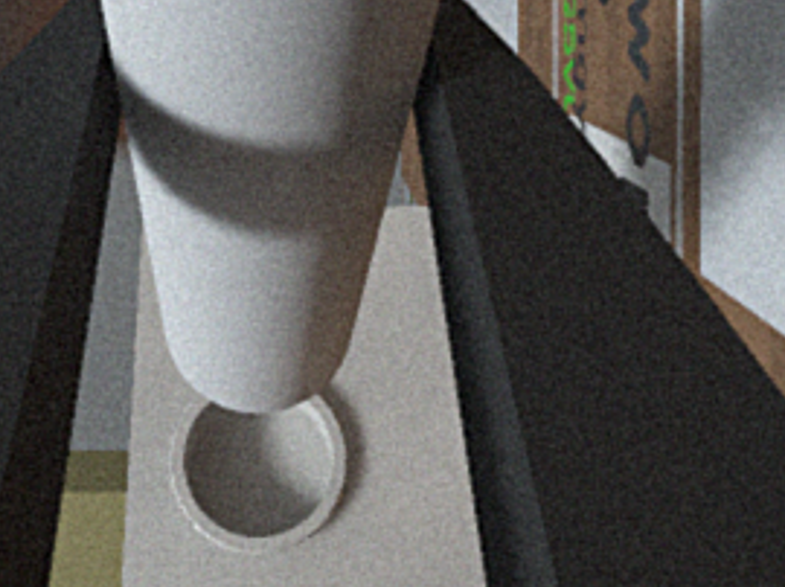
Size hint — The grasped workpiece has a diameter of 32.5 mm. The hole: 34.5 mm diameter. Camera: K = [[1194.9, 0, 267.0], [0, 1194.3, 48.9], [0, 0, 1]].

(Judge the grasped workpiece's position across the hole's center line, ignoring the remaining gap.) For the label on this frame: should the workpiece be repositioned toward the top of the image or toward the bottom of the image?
Bottom
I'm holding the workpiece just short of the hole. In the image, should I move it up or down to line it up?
down
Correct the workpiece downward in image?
Yes
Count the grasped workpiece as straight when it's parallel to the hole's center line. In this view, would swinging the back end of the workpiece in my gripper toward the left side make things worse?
No
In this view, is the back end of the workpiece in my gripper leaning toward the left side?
No
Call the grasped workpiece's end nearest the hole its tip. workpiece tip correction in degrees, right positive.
2.5
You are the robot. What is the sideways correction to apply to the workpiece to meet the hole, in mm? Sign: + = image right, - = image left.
-2.9 mm
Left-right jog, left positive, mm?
2.9 mm
